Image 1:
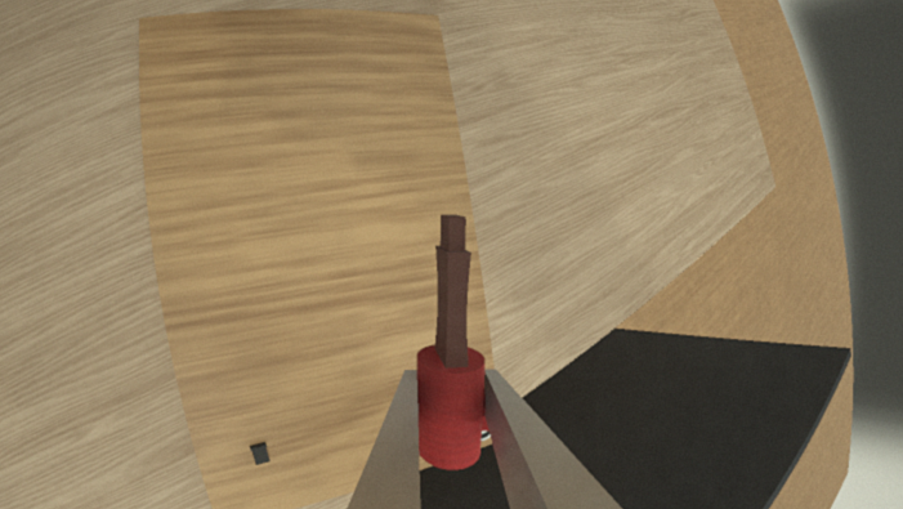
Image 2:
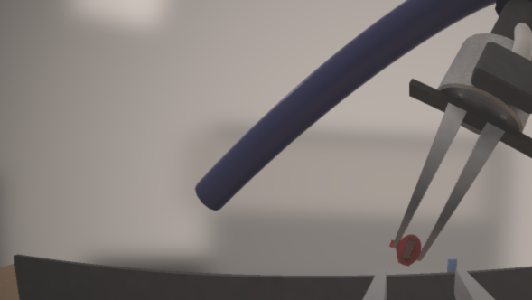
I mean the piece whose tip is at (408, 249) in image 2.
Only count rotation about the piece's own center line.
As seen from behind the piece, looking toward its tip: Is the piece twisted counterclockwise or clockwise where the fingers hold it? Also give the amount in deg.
clockwise, 7 degrees
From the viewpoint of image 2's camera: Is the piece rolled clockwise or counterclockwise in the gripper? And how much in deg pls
counterclockwise, 7 degrees
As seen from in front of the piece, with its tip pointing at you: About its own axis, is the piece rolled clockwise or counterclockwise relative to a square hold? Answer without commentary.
counterclockwise
